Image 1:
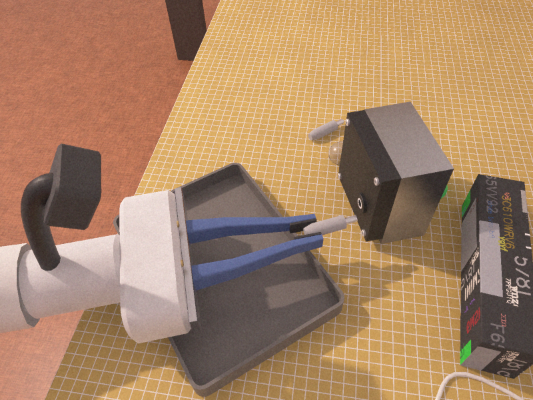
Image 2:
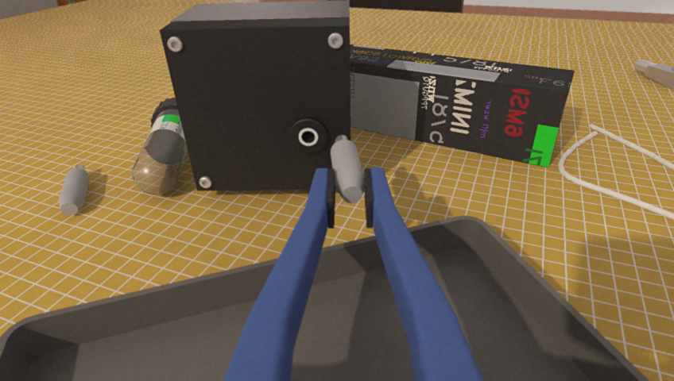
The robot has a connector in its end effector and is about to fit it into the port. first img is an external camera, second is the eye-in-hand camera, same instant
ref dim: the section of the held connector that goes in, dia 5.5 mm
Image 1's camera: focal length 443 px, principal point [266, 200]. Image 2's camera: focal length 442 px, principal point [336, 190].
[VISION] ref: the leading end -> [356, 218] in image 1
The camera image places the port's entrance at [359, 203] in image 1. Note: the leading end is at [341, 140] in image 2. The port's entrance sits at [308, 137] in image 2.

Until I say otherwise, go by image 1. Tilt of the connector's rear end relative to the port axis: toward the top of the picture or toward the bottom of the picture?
down

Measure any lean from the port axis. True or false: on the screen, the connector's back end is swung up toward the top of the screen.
False

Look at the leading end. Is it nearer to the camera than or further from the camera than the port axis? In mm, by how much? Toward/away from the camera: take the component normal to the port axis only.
10 mm nearer

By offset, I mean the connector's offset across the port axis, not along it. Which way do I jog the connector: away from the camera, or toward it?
away

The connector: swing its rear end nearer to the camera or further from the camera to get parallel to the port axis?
further

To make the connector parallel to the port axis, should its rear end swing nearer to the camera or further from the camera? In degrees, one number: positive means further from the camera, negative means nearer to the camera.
3

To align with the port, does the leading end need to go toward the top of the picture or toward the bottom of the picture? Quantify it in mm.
11 mm up

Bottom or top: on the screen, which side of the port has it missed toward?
bottom
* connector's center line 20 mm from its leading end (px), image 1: [333, 224]
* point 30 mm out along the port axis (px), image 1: [324, 210]
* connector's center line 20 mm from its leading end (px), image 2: [346, 162]
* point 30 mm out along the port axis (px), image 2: [302, 170]
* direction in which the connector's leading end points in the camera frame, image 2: [-0.08, -0.54, 0.84]
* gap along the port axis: 8 mm
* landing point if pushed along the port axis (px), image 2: [341, 131]
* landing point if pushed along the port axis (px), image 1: [366, 216]

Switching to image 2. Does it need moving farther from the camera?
Yes.
